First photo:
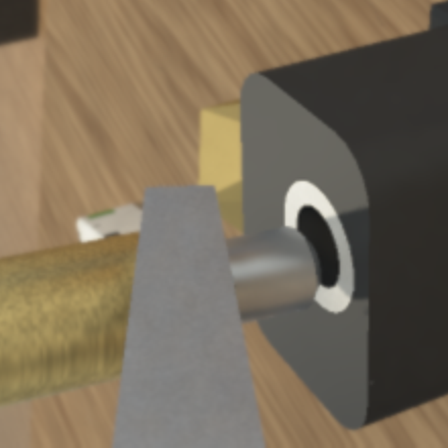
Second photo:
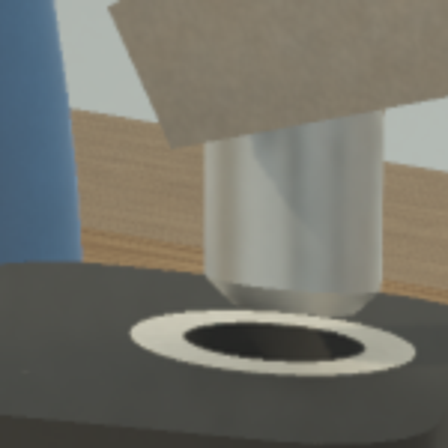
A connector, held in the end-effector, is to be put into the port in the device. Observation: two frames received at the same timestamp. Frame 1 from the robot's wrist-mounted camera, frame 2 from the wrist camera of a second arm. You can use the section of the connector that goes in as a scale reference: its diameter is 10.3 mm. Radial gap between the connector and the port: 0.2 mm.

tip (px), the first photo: (305, 265)
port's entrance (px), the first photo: (317, 246)
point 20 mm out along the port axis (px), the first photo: (173, 291)
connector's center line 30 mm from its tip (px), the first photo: (79, 314)
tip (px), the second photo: (293, 307)
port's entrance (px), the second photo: (275, 342)
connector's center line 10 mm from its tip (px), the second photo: (294, 137)
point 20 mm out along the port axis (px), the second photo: (271, 2)
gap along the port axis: 3 mm
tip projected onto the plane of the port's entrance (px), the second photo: (293, 349)
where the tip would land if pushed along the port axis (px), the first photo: (323, 260)
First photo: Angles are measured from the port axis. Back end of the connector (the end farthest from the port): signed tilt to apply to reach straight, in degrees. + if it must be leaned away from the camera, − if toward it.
4°
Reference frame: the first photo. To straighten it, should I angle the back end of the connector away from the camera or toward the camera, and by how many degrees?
Away from the camera, 4 degrees
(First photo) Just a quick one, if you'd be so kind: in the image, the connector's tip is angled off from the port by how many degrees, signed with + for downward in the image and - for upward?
+5°
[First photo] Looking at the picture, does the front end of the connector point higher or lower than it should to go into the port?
lower
